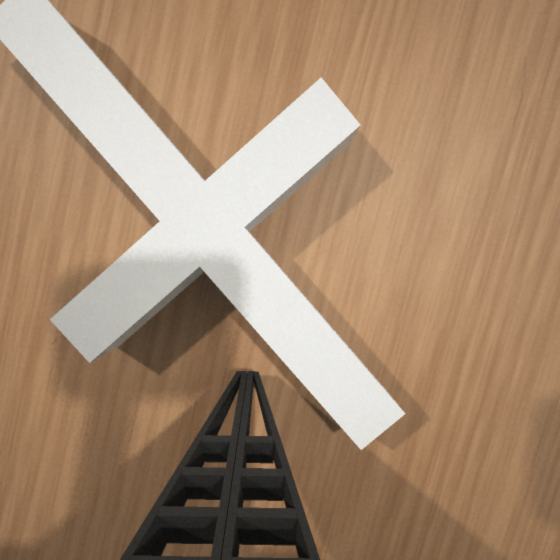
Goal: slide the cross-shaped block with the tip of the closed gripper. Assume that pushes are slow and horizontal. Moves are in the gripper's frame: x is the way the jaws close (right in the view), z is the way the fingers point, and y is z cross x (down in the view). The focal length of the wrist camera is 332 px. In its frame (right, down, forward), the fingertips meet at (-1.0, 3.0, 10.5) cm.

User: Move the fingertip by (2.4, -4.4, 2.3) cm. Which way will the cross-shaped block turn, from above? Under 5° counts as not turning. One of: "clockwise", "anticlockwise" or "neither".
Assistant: anticlockwise
